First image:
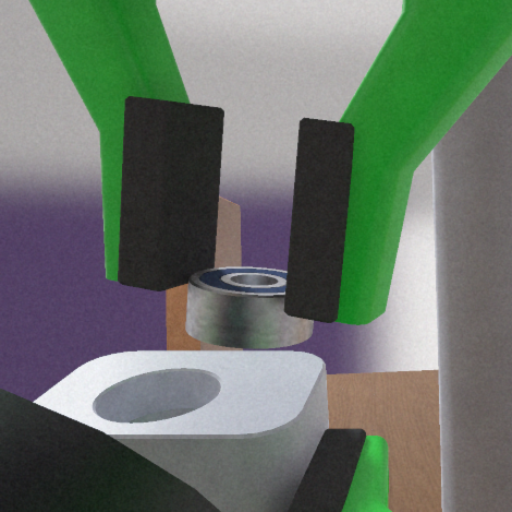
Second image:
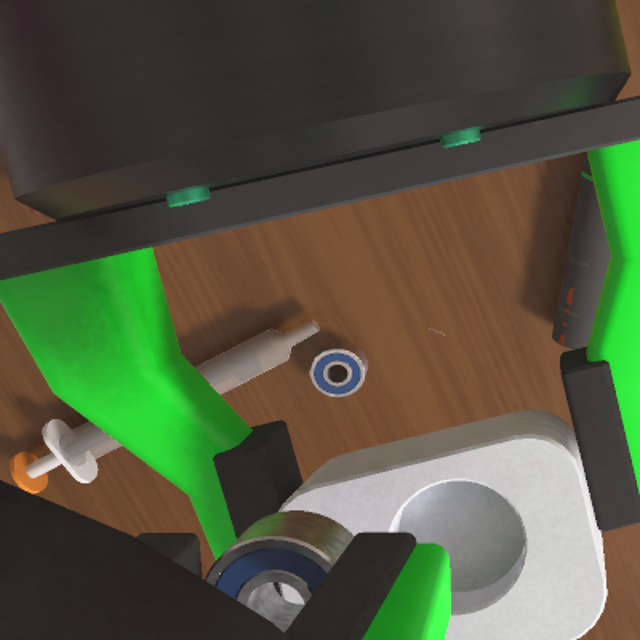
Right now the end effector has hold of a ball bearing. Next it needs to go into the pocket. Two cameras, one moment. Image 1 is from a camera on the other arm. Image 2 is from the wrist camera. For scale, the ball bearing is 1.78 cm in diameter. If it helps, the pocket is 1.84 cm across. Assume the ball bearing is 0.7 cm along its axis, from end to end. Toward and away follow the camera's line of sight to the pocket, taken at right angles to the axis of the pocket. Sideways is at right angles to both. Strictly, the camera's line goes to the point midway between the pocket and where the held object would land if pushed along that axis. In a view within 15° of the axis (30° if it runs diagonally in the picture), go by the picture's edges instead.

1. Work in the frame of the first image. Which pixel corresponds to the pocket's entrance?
(159, 393)
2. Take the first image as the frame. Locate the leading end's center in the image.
(250, 329)
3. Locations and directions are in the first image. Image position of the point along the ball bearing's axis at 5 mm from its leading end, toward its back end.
(253, 296)
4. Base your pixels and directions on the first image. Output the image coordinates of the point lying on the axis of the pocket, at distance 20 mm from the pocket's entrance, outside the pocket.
(145, 272)
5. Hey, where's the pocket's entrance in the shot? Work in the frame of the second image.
(457, 546)
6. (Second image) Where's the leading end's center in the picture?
(300, 578)
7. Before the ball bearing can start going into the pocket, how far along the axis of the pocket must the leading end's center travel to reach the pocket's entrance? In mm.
13 mm
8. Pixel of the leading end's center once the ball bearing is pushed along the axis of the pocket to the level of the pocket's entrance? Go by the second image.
(325, 544)
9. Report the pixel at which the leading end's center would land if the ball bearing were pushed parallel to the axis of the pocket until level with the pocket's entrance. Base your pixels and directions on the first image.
(257, 407)
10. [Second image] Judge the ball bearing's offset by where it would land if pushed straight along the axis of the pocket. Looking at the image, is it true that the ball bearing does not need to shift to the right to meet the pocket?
No
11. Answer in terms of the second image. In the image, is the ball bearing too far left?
Yes
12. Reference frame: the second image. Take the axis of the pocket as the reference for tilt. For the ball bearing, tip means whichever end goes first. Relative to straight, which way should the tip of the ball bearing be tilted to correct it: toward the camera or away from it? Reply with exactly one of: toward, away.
away
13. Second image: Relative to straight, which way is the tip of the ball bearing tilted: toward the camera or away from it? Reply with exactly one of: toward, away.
toward
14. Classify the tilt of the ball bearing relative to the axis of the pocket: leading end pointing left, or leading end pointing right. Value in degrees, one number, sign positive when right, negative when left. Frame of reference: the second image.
2
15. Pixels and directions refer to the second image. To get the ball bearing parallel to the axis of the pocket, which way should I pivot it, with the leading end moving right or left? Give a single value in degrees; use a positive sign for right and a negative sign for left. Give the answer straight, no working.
-2
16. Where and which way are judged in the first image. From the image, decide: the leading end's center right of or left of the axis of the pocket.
Right
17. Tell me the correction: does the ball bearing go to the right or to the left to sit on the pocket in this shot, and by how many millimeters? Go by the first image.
To the left, 14 millimeters
